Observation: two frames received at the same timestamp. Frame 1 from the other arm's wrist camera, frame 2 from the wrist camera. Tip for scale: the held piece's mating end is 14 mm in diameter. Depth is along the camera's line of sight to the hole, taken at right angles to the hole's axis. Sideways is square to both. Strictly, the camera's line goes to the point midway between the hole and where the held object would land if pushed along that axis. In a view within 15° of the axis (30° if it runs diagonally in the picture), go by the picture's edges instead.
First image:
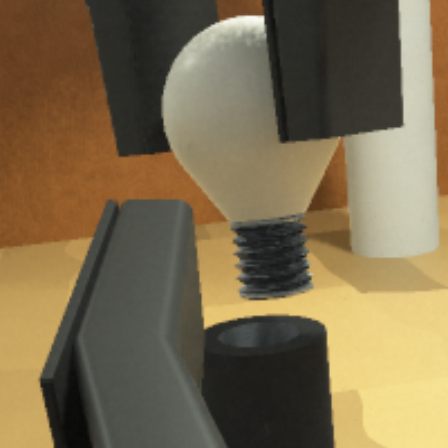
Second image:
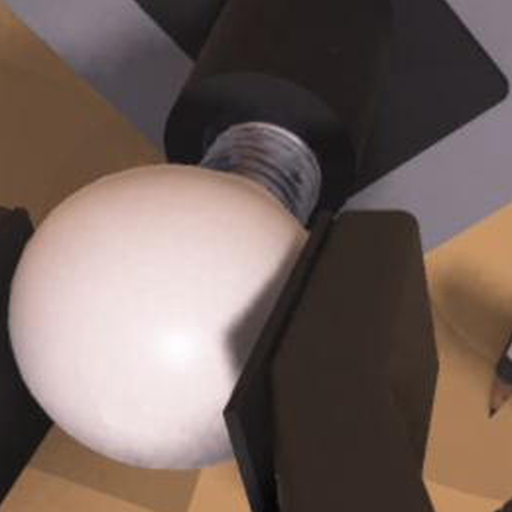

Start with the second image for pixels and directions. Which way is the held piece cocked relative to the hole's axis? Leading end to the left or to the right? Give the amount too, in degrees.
6 degrees right
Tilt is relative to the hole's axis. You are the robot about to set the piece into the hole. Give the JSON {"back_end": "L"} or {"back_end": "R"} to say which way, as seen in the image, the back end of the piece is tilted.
{"back_end": "L"}
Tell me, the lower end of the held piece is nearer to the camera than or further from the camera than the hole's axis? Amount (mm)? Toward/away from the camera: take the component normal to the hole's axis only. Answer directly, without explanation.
3.6 mm nearer
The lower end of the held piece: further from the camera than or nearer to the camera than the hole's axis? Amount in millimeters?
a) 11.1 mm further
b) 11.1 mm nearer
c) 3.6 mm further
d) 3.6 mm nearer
d
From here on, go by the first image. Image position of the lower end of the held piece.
(276,292)
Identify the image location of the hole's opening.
(259,334)
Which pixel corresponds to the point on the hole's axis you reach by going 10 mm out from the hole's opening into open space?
(254,281)
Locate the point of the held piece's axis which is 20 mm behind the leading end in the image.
(262,181)
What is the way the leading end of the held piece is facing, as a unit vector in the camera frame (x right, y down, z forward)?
[0.11, 0.97, 0.22]
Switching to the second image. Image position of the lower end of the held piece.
(267,169)
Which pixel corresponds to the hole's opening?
(261,157)
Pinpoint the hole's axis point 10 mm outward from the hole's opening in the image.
(246,198)
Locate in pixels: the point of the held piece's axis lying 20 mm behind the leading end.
(217,255)
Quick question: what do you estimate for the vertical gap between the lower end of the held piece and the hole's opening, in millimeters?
7.6
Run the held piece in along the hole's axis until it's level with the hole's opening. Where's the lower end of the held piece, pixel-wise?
(278,139)
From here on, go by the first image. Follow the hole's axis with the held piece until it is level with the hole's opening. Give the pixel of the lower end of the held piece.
(280,332)
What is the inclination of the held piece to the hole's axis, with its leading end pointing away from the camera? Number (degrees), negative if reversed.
-5
